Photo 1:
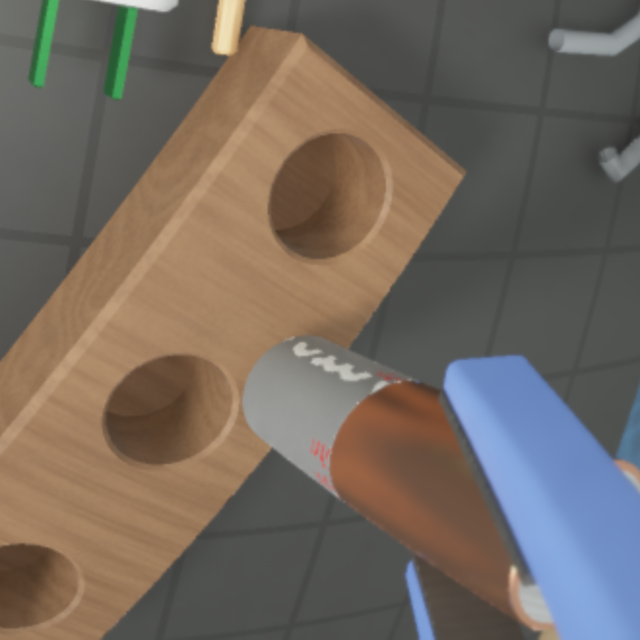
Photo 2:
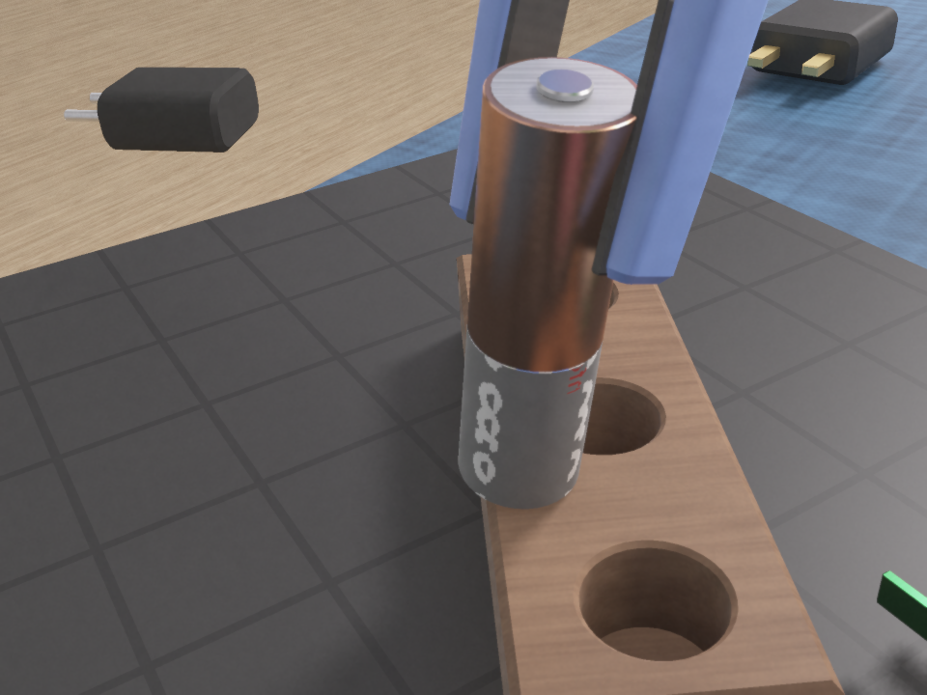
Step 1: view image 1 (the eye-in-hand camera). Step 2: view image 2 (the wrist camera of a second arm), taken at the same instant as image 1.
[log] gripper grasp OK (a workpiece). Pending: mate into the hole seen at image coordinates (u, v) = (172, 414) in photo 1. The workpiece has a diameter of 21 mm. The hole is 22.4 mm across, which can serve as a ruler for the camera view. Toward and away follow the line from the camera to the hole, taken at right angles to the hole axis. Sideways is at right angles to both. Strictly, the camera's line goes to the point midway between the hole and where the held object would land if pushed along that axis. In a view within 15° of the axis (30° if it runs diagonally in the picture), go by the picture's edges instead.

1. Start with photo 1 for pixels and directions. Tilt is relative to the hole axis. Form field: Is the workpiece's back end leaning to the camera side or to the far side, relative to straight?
The back end leans 7.7° to the camera side.
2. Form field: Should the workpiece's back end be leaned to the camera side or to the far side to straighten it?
The back end should be leaned 7.7° to the far side.
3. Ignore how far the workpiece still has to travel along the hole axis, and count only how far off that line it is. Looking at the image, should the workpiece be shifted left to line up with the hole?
Yes
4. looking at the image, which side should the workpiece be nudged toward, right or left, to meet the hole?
left
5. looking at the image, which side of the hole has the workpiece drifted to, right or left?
right
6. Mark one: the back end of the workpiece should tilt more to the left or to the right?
left
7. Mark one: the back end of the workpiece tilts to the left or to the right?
right
